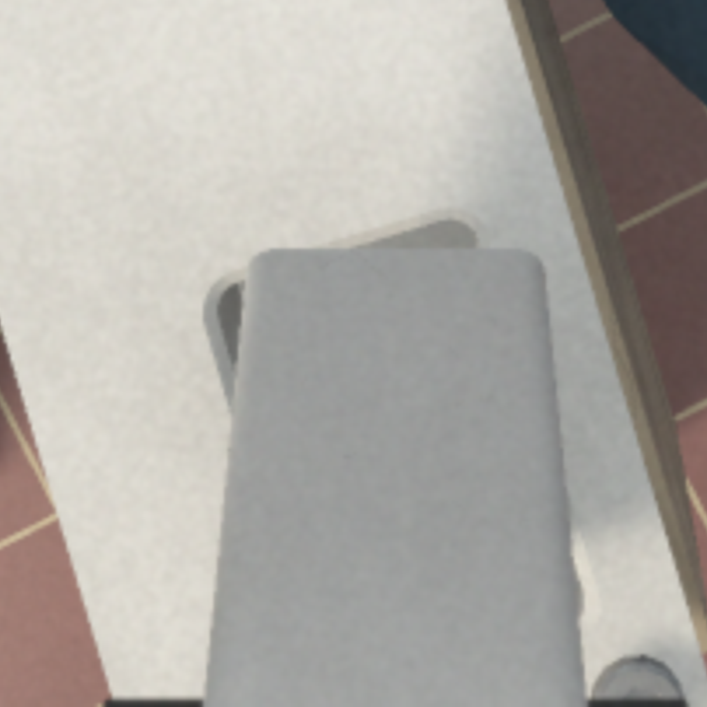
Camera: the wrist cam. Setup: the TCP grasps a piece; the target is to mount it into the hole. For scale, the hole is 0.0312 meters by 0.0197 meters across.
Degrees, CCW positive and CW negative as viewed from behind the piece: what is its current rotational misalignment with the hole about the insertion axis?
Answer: -16°
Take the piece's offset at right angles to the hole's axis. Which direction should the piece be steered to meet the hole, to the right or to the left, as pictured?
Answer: It should be steered to the right.
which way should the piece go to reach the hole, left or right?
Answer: right
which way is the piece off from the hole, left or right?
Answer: left
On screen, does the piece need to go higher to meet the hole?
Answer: No
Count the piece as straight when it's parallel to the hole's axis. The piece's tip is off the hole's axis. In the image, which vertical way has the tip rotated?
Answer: Up
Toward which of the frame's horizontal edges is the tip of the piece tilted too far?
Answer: Toward the top edge
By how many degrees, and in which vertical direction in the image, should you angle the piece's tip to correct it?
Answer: 26° down
